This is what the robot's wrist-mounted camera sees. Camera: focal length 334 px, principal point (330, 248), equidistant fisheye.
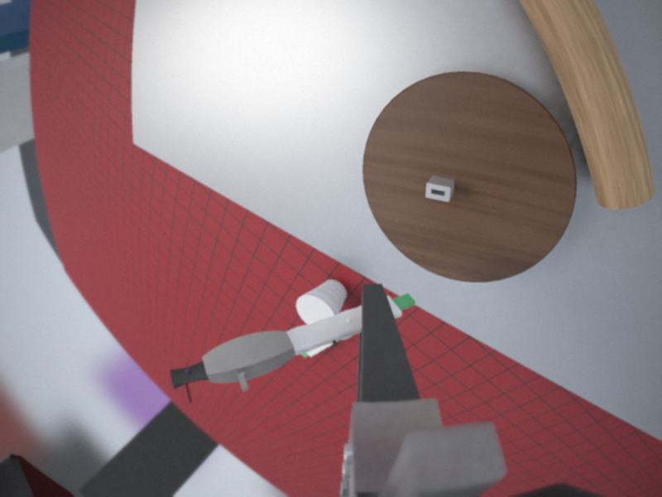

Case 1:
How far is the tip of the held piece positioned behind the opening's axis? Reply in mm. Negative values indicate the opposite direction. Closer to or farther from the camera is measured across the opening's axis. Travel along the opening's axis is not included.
29
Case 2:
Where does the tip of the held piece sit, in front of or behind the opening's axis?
Behind
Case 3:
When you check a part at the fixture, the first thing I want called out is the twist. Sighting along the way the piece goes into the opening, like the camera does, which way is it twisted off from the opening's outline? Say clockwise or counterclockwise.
clockwise
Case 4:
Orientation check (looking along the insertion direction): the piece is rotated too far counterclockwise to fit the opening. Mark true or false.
False
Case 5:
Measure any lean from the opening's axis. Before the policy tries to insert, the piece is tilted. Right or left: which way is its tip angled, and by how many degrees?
Right, 33 degrees
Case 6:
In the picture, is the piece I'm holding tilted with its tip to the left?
No
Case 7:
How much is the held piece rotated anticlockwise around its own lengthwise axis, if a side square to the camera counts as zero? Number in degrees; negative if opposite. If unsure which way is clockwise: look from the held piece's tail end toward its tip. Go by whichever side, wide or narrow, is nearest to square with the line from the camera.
34
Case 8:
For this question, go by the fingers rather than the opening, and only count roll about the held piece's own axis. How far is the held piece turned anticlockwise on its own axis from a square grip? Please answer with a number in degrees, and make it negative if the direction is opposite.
-6
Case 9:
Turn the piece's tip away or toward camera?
away
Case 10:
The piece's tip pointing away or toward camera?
toward
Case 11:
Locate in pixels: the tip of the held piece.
(411, 298)
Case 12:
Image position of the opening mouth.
(437, 192)
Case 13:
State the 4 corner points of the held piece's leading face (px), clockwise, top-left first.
(408, 293), (416, 301), (415, 304), (407, 296)
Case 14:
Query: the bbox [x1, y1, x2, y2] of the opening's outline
[430, 188, 445, 196]
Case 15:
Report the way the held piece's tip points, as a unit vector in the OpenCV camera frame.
[0.90, -0.24, 0.37]
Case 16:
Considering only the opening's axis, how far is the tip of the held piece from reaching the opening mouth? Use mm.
17 mm
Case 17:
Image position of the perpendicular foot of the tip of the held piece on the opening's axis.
(424, 213)
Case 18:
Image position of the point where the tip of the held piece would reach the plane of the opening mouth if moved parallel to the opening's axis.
(425, 271)
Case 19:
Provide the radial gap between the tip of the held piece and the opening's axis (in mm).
30 mm
